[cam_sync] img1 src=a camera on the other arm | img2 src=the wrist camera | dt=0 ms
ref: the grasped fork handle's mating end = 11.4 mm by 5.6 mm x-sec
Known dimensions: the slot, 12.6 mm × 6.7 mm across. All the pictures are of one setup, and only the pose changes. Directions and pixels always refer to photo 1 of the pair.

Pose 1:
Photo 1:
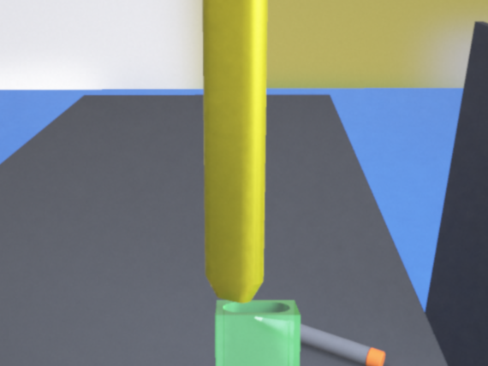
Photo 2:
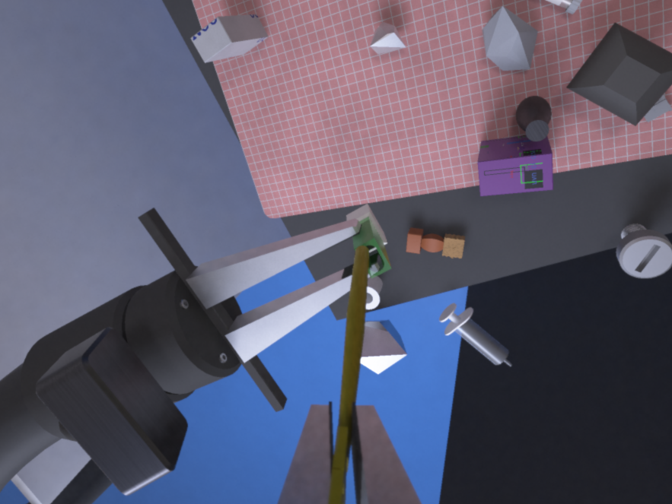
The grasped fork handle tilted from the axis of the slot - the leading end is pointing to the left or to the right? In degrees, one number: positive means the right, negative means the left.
0
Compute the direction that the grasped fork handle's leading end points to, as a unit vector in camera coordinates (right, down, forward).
[0.00, 0.98, 0.22]

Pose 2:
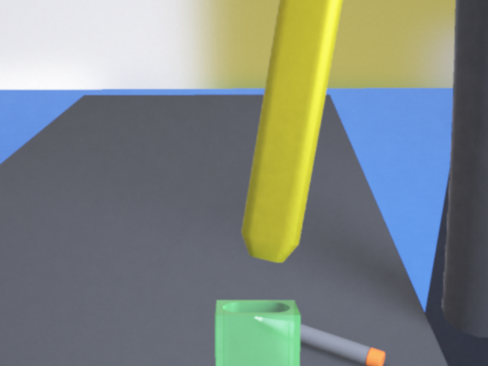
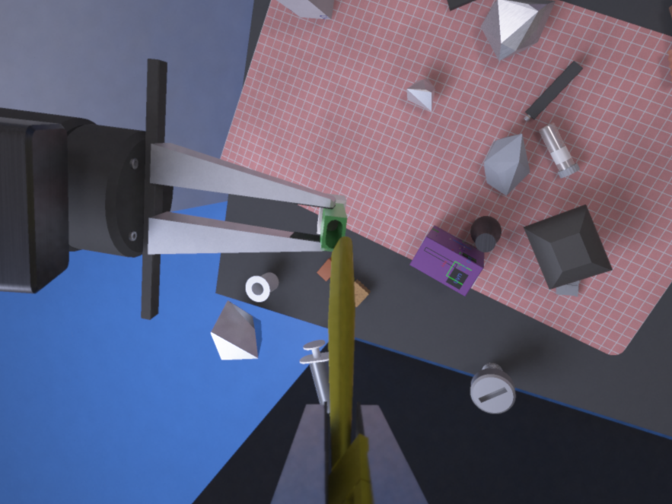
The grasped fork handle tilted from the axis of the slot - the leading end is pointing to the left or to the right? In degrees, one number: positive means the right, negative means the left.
-9
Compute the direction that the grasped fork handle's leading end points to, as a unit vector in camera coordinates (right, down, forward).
[-0.16, 0.98, 0.15]

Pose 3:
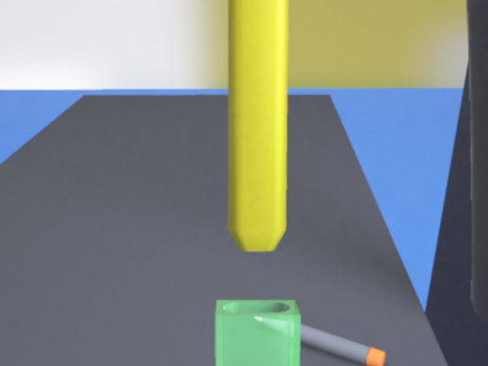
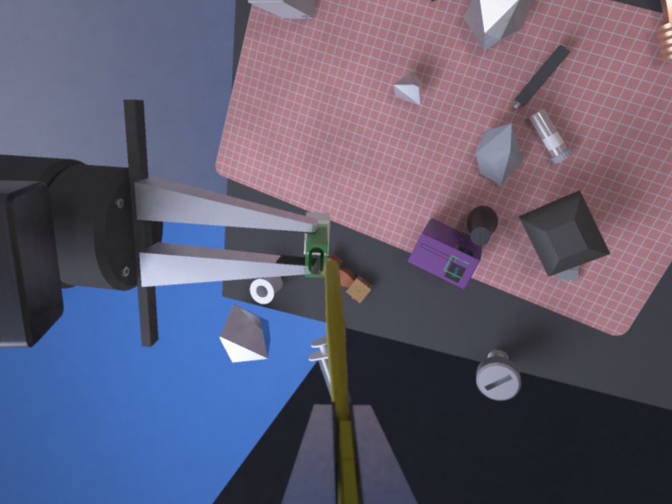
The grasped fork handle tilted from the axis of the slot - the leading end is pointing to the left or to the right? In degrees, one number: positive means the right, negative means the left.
0
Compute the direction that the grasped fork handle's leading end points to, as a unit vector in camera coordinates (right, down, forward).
[0.00, 0.99, 0.12]
